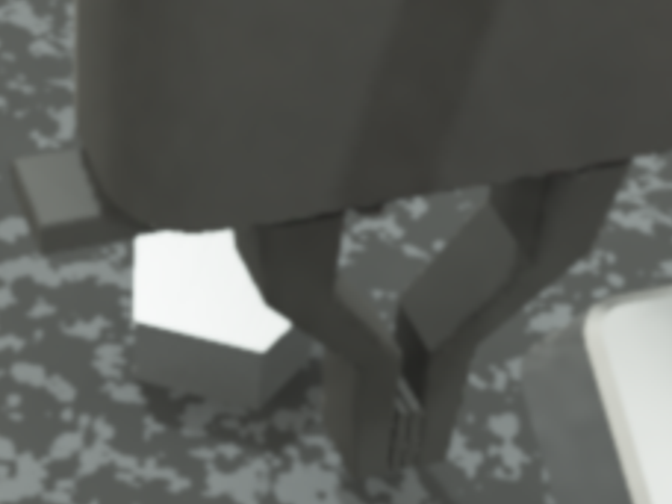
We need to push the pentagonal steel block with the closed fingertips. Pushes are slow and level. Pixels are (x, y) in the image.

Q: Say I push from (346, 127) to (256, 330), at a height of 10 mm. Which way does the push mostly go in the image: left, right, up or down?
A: down

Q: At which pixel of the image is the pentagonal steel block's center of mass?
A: (223, 308)

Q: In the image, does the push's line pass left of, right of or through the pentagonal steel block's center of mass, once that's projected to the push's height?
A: Right of it

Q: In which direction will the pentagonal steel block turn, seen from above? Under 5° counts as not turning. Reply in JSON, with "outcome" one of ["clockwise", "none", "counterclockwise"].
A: {"outcome": "clockwise"}
